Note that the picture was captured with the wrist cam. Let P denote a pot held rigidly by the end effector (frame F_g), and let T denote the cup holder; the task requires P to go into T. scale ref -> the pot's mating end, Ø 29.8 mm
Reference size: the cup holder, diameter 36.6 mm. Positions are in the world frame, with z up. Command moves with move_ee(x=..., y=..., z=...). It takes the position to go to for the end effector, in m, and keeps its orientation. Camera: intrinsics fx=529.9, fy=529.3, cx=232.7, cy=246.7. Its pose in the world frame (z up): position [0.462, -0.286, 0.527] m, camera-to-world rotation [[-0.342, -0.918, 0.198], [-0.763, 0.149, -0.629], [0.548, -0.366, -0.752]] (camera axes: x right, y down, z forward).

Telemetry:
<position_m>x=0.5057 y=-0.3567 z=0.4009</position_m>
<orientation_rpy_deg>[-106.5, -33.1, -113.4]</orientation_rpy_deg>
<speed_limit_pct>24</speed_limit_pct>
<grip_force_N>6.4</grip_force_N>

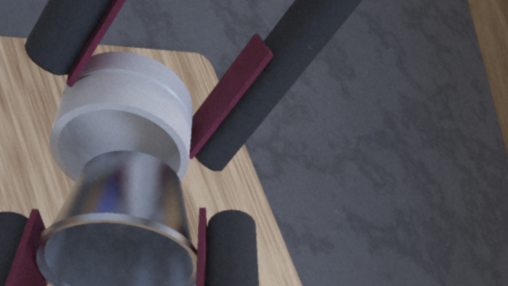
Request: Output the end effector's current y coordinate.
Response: -0.3567

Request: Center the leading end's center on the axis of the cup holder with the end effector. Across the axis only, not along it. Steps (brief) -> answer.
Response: Now at x=0.5057 y=-0.3567 z=0.4009
Move by x=0.0023 y=0.0043 z=-0.0004
x: 0.5057 + 0.0023 = 0.5080
y: -0.3567 + 0.0043 = -0.3524
z: 0.4009 - 0.0004 = 0.4005
Answer: move_ee(x=0.5080, y=-0.3524, z=0.4005)

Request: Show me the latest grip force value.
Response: 6.4 N

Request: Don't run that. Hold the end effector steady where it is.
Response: move_ee(x=0.5057, y=-0.3567, z=0.4009)
